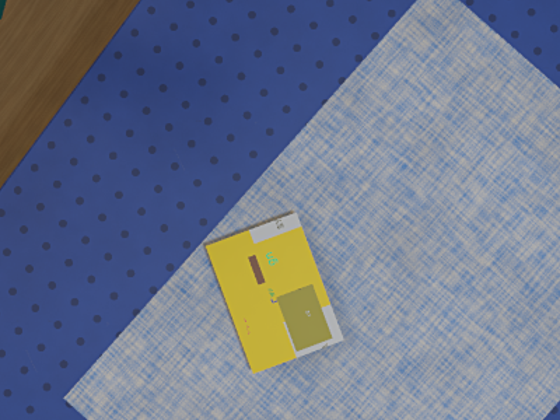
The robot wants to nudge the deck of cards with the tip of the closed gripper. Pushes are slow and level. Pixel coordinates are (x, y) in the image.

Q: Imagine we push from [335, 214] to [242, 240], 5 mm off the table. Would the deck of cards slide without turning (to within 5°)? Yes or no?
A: No

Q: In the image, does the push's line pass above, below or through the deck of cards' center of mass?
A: Above it

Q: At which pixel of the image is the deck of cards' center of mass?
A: [275, 292]
